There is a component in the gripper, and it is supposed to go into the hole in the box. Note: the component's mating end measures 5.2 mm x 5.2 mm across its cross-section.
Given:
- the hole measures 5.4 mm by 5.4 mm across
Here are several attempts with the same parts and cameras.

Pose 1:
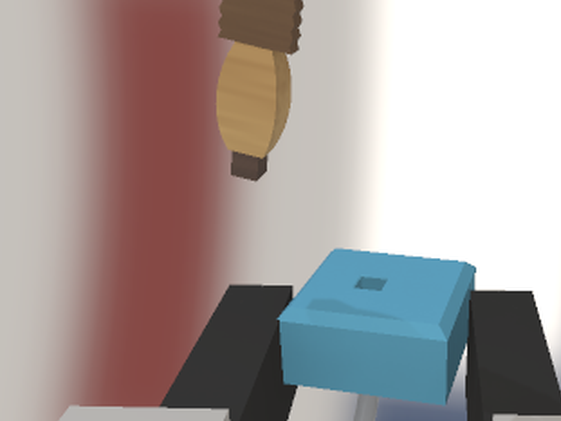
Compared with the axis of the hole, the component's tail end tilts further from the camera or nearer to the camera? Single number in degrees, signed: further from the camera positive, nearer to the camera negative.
-4.7
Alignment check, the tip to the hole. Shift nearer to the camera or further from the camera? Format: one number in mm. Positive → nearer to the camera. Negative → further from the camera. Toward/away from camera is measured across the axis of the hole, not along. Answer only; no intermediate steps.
9
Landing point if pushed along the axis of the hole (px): (258, 270)

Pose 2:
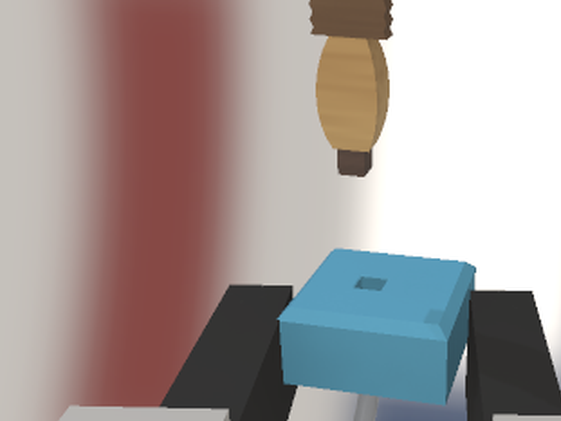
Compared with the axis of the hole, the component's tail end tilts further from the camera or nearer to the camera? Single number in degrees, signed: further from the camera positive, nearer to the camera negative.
-2.9
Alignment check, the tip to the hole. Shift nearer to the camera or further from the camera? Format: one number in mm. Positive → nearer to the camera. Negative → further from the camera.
3
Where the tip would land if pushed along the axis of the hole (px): (359, 277)

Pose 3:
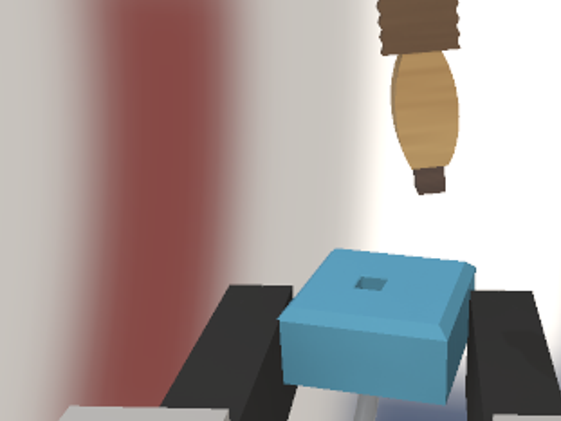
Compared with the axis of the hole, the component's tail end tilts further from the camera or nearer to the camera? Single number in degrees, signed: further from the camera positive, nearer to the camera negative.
2.2
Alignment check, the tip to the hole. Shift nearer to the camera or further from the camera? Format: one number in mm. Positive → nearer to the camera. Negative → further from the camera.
-2
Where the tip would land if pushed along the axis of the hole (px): (428, 286)

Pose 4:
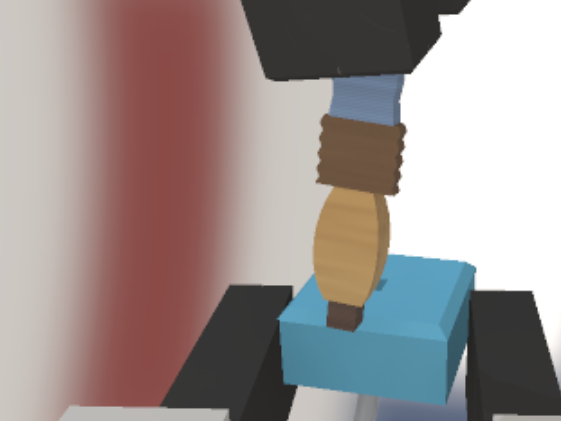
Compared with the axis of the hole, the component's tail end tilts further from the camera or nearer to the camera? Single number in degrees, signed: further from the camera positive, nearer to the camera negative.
6.6
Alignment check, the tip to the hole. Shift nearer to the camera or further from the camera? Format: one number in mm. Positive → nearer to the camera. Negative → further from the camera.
-18
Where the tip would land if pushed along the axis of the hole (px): (344, 328)

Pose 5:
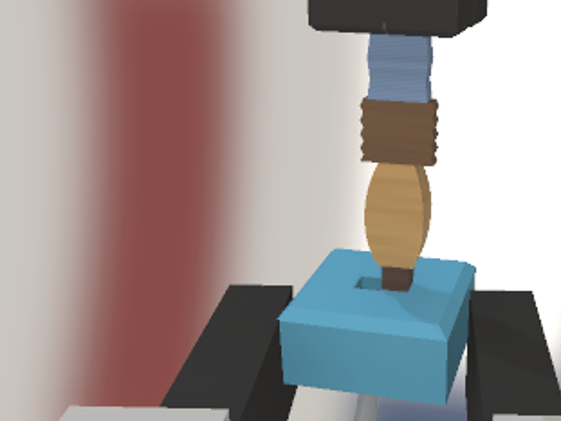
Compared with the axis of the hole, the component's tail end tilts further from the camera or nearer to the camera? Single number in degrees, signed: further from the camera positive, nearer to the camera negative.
3.3
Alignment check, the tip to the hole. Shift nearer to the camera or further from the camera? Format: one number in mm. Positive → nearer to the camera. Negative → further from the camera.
-2
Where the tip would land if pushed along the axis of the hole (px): (397, 287)
